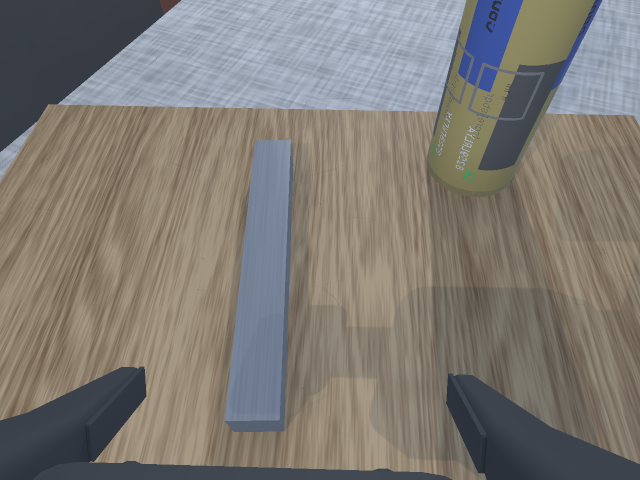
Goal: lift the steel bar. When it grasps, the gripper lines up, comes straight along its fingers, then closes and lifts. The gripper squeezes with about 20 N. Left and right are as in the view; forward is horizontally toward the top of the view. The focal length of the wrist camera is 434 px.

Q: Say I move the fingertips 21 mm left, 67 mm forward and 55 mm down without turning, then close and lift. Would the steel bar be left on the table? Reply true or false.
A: true

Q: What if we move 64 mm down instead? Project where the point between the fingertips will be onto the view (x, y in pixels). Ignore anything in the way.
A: [305, 432]

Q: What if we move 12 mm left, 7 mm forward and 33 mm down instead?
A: [268, 391]
